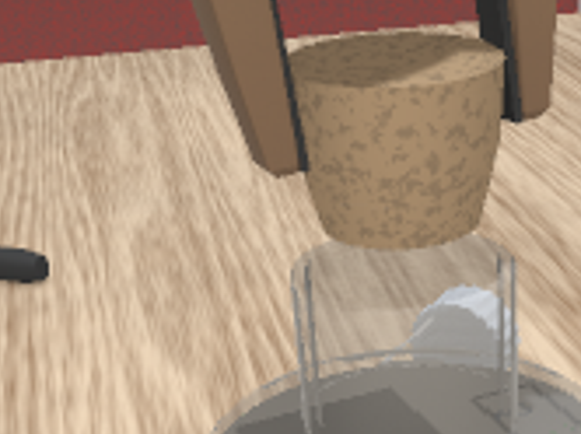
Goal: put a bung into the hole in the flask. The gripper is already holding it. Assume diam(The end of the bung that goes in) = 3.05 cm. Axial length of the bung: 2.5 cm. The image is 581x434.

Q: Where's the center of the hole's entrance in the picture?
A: (403, 267)
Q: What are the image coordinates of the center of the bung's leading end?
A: (401, 220)
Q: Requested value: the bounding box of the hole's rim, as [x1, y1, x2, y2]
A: [304, 231, 501, 307]
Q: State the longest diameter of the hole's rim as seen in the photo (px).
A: 198
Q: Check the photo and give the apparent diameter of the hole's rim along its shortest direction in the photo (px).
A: 76
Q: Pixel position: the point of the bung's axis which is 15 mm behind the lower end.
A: (396, 123)
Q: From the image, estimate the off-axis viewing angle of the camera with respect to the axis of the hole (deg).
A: 68
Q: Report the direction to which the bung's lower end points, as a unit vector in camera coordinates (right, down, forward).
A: [0.02, 0.87, 0.48]
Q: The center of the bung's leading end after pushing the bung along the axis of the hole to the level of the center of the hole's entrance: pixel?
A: (403, 267)
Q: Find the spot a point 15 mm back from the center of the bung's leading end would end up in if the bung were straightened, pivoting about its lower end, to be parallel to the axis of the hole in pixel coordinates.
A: (396, 123)
